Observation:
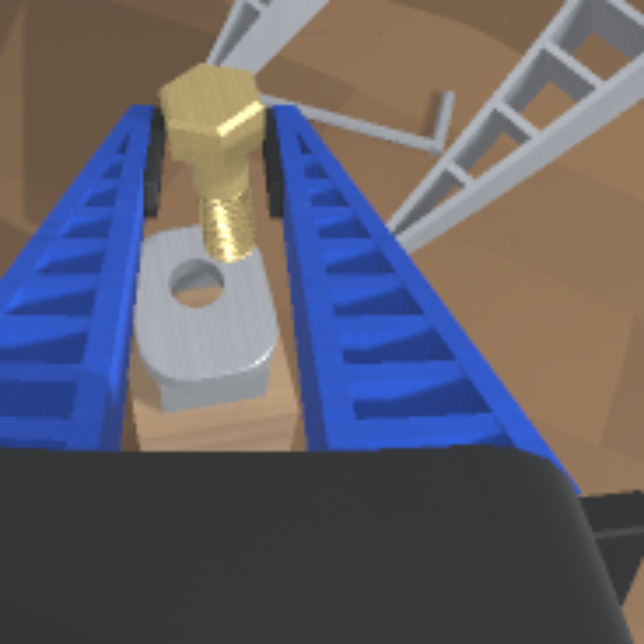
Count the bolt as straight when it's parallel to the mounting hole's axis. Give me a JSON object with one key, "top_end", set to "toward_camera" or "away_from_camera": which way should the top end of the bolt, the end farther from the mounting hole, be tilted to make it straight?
{"top_end": "toward_camera"}
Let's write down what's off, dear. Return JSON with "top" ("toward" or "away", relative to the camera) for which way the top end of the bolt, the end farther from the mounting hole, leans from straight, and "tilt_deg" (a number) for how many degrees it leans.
{"top": "away", "tilt_deg": 9}
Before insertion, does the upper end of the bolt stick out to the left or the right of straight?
left
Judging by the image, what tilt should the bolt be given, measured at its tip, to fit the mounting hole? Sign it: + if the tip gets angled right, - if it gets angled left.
-6°
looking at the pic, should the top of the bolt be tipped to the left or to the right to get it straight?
right
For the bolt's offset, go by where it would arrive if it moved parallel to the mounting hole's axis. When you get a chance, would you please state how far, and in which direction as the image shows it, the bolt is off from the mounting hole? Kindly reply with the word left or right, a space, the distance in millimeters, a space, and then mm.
right 7.9 mm
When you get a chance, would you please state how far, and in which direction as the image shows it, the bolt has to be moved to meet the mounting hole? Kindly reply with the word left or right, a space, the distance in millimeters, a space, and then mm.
left 7.9 mm
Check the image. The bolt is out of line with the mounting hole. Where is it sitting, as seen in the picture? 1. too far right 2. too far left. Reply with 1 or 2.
1
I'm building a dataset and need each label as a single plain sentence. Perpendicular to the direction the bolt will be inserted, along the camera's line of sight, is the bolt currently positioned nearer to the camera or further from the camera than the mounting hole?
It is positioned further from the camera.
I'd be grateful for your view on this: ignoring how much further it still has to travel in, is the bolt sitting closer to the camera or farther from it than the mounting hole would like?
farther
